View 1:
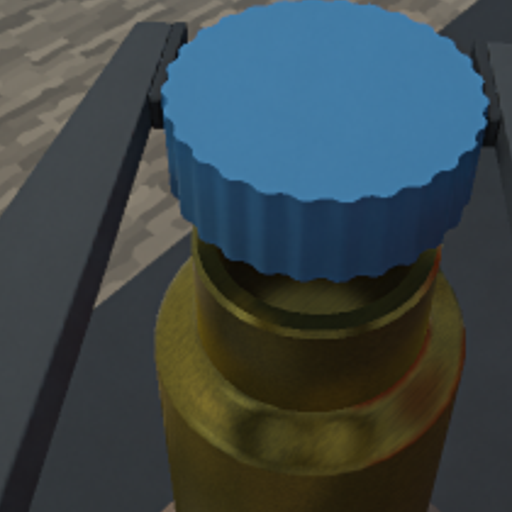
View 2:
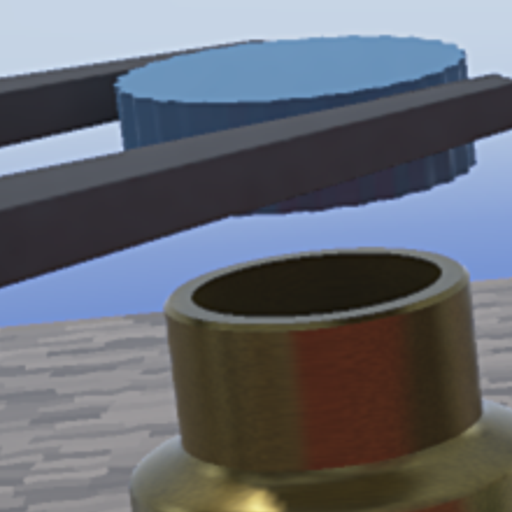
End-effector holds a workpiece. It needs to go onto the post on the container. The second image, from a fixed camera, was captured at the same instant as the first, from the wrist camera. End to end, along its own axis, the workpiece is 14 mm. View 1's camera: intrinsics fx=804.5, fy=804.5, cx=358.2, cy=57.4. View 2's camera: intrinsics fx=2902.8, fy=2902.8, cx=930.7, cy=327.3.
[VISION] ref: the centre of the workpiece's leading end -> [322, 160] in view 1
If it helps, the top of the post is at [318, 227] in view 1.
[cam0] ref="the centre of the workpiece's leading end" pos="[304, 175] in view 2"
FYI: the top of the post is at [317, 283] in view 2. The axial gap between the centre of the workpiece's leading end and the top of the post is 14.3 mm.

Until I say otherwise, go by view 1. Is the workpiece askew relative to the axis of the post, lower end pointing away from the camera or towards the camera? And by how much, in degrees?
0.0°
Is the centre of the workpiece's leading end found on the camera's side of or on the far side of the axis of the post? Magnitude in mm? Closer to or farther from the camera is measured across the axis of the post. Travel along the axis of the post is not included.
0.1 mm to the camera's side
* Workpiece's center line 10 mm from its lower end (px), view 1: [325, 106]
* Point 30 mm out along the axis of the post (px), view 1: [327, 73]
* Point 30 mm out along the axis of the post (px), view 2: [291, 53]
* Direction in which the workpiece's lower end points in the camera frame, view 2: [0.05, 0.96, 0.28]
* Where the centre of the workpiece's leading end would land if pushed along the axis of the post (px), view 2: [317, 283]
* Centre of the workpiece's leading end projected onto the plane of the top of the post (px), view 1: [318, 228]
